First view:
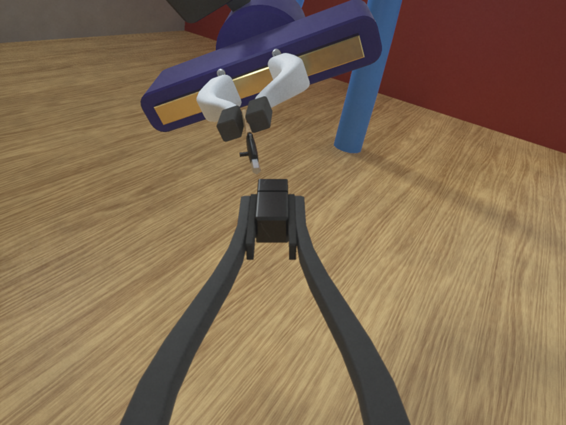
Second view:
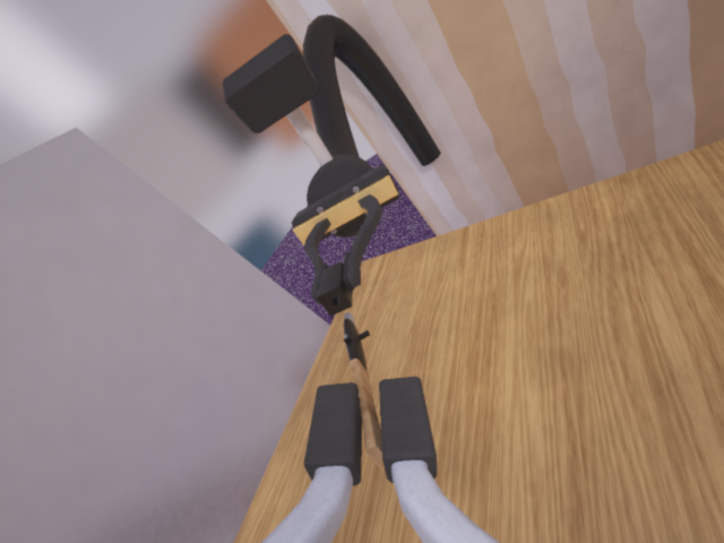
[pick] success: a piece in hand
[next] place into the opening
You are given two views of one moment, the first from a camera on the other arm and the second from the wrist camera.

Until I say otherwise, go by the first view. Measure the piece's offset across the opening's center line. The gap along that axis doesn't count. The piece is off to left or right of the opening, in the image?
Left
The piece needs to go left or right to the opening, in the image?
Right
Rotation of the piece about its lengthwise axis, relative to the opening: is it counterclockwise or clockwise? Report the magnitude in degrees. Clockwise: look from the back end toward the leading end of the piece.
Hard to tell from this view: probably between 28° clockwise and 3° counterclockwise. A closer look or another angle would help.
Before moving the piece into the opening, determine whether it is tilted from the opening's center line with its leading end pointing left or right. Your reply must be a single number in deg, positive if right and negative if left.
9
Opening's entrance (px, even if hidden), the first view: (273,191)
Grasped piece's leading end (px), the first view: (256,170)
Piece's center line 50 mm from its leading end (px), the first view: (245,118)
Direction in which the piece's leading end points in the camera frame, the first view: [0.16, 0.59, -0.79]
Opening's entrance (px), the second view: (334,301)
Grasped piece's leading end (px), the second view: (348,315)
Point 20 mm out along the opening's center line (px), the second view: (331,334)
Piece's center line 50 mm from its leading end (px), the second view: (377,449)
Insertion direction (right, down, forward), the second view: [-0.03, -0.49, 0.87]
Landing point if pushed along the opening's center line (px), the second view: (348,294)
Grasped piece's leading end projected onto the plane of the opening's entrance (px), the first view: (254,190)
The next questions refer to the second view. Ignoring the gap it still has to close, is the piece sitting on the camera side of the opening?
Yes
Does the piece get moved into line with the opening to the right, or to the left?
left
